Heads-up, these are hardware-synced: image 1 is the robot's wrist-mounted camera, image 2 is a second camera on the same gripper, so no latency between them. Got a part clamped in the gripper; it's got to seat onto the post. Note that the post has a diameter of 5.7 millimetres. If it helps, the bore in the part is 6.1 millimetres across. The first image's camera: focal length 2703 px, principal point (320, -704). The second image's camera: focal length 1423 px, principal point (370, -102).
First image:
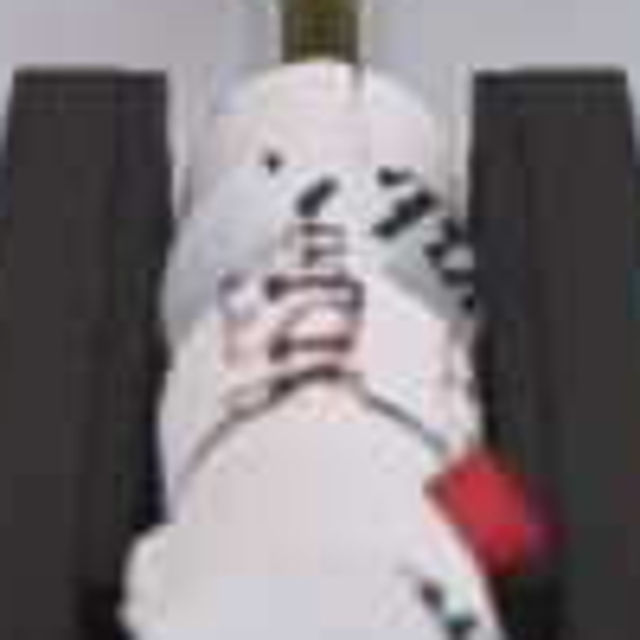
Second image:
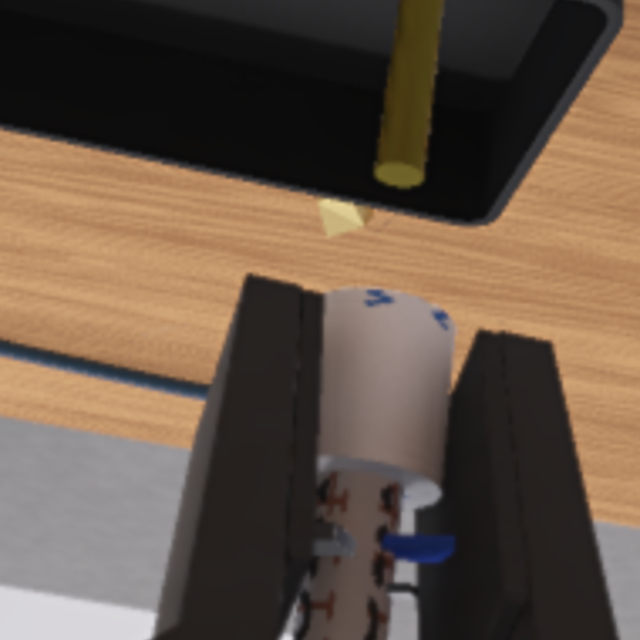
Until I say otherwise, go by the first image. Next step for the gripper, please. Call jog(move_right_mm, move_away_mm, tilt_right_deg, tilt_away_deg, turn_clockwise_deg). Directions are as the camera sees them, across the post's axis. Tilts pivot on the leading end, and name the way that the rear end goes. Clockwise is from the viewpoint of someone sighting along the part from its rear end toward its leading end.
jog(0.0, 0.0, 0, 0, 0)
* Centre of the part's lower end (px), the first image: (320, 201)
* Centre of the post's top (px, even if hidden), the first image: (320, 119)
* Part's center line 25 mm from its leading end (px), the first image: (320, 356)
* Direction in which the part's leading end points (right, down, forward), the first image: [0.00, 0.03, 1.00]
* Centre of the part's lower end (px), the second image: (380, 318)
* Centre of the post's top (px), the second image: (399, 175)
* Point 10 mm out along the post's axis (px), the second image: (388, 255)
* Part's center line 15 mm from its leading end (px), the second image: (363, 459)
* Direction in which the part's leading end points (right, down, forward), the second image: [0.13, -0.78, 0.62]
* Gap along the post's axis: 17 mm
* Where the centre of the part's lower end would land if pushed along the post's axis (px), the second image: (399, 174)
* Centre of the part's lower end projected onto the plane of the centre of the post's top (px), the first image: (320, 119)
